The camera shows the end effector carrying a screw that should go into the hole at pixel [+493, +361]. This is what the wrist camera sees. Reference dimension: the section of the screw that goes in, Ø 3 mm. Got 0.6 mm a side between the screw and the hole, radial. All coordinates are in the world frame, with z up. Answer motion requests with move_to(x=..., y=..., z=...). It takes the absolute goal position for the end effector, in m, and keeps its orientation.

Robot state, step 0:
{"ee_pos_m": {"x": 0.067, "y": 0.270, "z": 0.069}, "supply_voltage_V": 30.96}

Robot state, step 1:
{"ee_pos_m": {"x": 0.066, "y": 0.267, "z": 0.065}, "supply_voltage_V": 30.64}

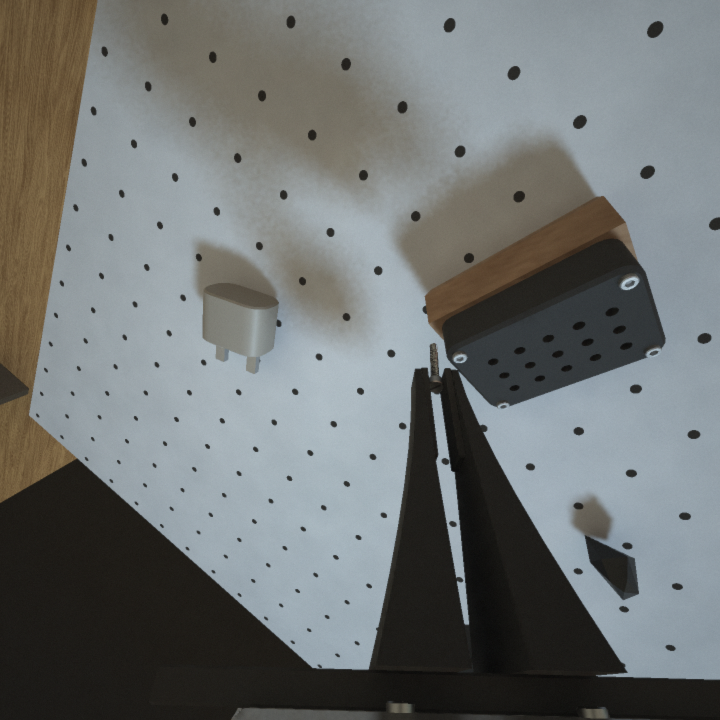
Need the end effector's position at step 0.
{"x": 0.067, "y": 0.270, "z": 0.069}

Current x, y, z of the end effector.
{"x": 0.066, "y": 0.267, "z": 0.065}

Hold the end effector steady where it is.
move_to(x=0.066, y=0.267, z=0.065)
